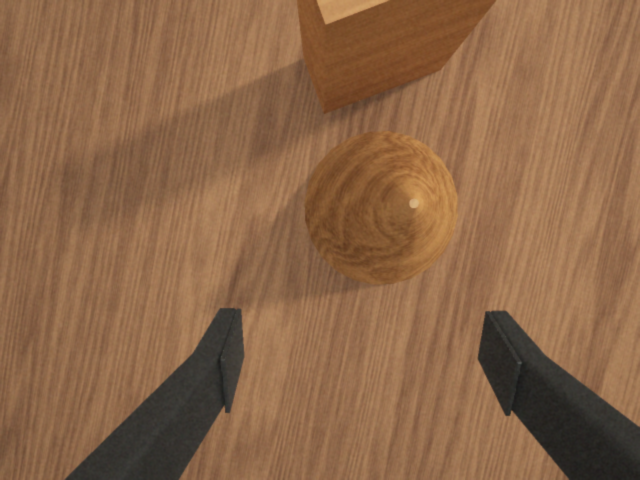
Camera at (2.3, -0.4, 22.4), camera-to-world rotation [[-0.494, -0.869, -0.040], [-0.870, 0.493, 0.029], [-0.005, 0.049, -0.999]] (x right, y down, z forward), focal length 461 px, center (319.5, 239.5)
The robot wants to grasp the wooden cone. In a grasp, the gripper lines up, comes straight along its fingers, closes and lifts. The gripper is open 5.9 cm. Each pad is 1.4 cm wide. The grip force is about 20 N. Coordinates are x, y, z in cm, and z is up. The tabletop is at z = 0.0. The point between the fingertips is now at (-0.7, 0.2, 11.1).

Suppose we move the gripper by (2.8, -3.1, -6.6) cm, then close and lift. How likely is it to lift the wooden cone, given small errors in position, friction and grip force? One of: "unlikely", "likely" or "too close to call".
likely

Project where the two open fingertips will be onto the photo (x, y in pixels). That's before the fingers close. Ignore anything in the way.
(305, 188) and (458, 189)

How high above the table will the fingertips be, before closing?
4.5 cm

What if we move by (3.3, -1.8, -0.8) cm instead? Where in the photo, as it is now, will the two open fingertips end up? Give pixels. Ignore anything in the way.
(243, 181) and (470, 183)
